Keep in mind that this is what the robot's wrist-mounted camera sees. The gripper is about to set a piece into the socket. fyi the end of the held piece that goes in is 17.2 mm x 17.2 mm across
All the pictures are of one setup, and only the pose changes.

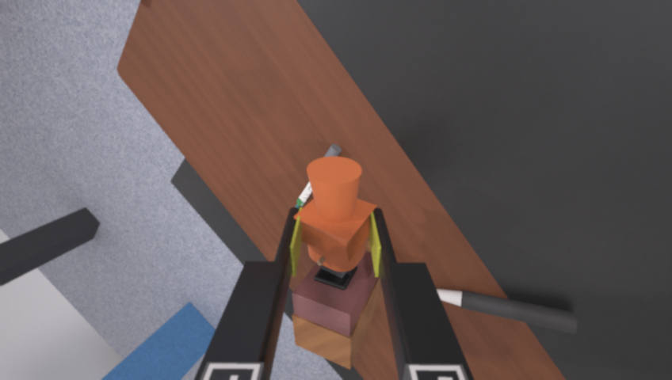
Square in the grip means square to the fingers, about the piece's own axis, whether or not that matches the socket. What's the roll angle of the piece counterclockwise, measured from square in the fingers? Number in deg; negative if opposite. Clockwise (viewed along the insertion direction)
-31
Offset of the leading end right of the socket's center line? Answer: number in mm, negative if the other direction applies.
1.1
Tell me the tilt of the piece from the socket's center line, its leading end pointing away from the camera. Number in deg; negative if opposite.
8
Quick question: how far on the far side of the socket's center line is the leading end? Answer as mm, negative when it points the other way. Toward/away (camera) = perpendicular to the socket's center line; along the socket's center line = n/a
2.3
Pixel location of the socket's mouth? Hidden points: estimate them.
[336, 271]
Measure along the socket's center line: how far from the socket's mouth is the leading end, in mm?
3.9 mm

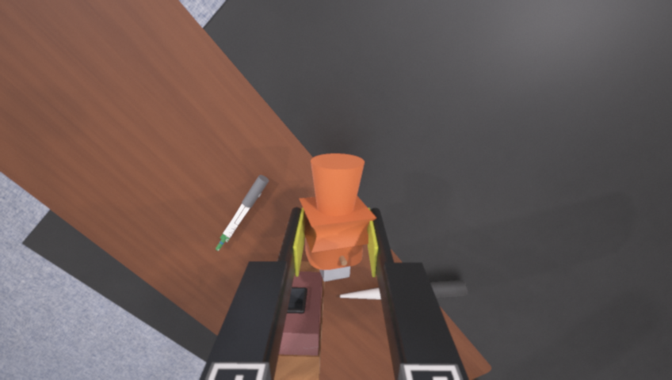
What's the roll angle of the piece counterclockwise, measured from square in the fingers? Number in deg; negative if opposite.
18
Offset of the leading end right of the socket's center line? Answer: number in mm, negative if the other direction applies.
29.3
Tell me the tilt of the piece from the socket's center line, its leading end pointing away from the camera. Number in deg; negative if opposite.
0
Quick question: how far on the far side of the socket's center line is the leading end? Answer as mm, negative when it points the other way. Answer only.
-4.5
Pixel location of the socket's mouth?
[289, 298]
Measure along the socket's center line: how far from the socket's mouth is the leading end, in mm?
26.9 mm

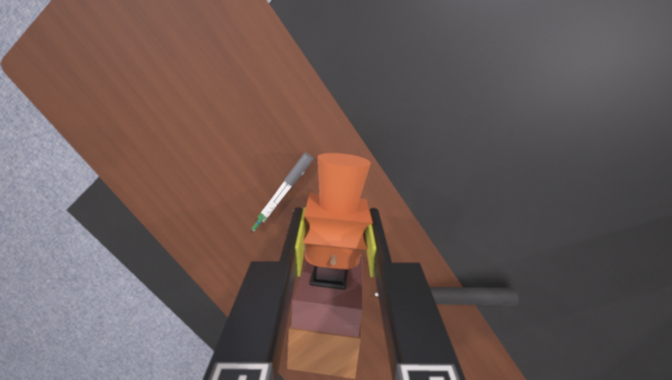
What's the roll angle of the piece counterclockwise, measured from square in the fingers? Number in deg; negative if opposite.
0
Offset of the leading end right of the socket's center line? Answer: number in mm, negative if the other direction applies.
0.1
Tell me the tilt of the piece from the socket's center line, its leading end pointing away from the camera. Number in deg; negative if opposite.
3
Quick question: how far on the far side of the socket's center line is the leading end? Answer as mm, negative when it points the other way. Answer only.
0.0
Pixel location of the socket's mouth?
[329, 274]
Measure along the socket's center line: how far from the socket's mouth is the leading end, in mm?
1.4 mm

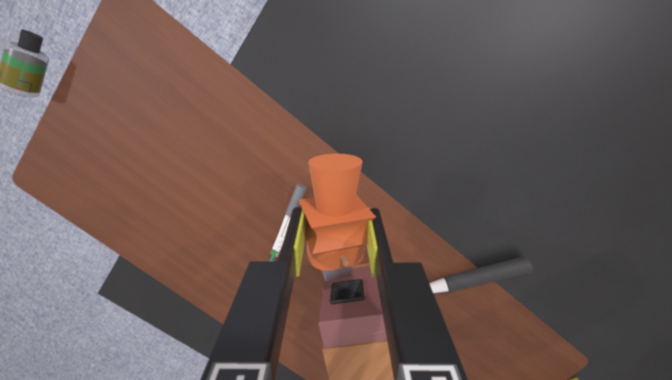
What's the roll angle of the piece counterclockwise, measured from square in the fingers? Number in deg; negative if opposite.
18
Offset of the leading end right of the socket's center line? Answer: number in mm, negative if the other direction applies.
-5.6
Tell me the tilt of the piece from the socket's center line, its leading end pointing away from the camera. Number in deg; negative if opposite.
11
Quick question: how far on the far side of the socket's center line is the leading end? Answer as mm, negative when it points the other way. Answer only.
-6.1
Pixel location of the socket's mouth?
[346, 289]
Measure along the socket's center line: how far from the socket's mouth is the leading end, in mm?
20.0 mm

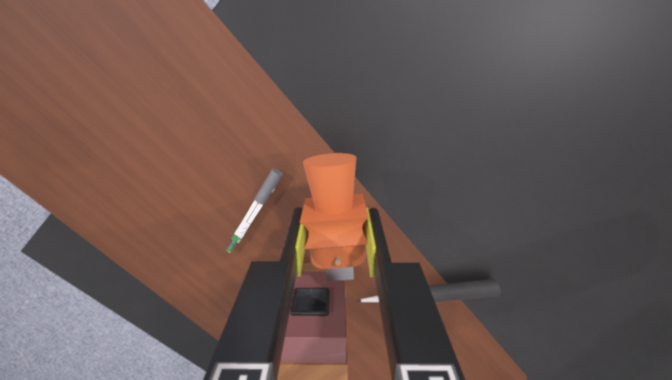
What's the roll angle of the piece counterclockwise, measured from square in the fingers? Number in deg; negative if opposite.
1
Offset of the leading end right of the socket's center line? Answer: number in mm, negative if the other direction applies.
19.1
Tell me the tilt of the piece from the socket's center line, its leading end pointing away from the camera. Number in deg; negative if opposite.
-1
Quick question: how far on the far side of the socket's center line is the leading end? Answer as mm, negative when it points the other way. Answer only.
11.0
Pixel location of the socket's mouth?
[310, 299]
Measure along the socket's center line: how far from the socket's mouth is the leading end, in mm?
12.1 mm

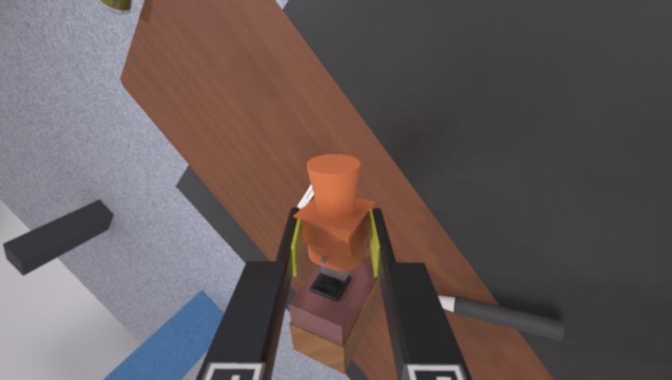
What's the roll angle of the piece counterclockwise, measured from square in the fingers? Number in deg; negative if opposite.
-27
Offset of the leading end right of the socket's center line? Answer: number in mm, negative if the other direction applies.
6.0
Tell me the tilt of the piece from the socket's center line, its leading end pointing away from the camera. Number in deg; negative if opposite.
-2
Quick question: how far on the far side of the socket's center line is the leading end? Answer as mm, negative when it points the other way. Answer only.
-5.9
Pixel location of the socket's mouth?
[330, 282]
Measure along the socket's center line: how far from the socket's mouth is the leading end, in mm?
18.5 mm

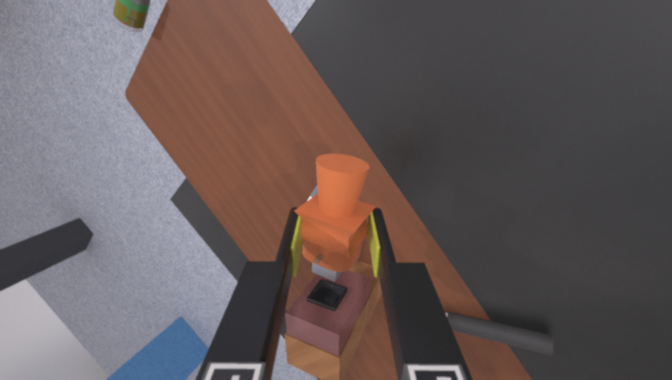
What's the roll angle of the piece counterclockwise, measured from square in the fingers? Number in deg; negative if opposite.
-26
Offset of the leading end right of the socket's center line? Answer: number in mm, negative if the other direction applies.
1.3
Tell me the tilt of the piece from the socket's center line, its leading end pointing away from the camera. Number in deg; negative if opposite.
2
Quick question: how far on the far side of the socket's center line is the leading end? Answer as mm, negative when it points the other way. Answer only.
-6.7
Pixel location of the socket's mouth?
[327, 292]
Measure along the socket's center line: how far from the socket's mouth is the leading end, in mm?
26.7 mm

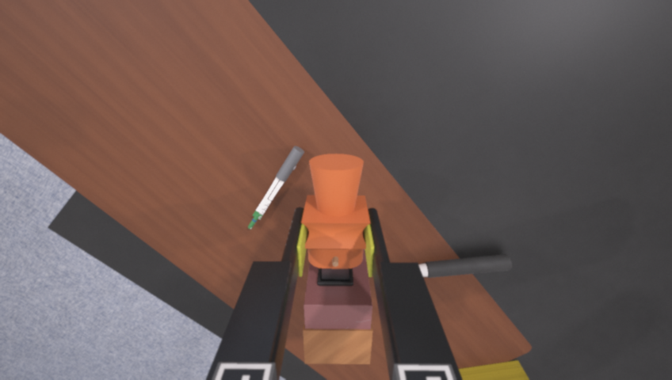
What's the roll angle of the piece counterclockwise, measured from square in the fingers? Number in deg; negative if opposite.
0
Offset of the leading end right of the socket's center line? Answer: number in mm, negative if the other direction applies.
0.0
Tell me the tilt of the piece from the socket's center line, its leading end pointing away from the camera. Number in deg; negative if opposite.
0
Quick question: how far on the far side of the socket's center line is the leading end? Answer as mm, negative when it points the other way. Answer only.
0.0
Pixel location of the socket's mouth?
[335, 271]
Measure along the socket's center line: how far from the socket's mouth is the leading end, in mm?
0.4 mm
